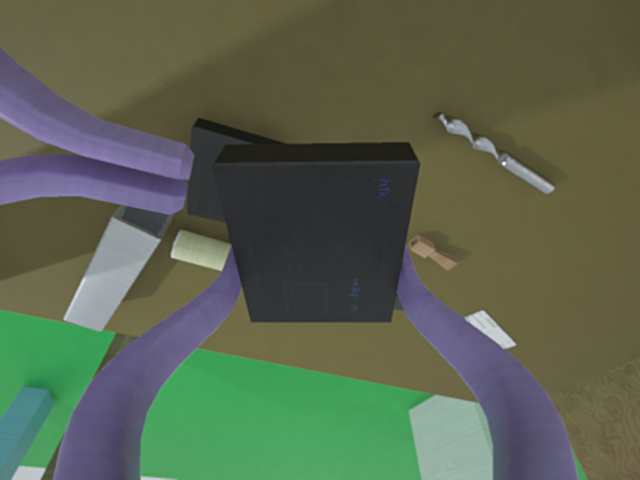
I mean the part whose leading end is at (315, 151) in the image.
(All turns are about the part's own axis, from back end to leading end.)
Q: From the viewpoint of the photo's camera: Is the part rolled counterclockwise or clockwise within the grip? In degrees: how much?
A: clockwise, 1 deg
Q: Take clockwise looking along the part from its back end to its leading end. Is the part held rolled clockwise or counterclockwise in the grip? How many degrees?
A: counterclockwise, 1 deg
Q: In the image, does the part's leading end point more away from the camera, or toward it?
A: toward
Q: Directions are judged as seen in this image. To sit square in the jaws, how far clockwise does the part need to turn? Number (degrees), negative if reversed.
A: -1
